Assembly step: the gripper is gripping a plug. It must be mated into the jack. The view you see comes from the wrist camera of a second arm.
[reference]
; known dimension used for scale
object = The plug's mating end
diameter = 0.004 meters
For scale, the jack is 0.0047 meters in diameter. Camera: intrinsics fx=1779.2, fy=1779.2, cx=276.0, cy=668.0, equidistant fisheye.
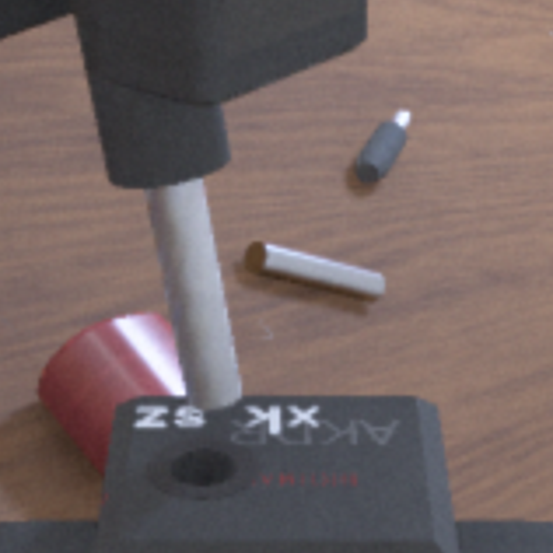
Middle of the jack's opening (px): (203, 468)
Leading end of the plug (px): (216, 404)
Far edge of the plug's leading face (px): (216, 396)
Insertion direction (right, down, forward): [0.00, 0.78, 0.63]
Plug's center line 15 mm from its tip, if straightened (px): (212, 212)
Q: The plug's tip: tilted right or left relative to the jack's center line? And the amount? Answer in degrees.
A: 9° right
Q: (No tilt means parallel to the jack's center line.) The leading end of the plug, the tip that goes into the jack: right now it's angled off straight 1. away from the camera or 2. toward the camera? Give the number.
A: 2
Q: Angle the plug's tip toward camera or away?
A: away
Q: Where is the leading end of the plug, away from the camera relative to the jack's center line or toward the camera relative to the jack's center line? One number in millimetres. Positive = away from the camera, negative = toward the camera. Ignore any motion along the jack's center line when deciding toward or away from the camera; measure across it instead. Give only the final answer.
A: +5
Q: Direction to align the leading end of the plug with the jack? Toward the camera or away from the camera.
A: Toward
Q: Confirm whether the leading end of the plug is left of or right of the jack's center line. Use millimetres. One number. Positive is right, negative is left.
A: +1
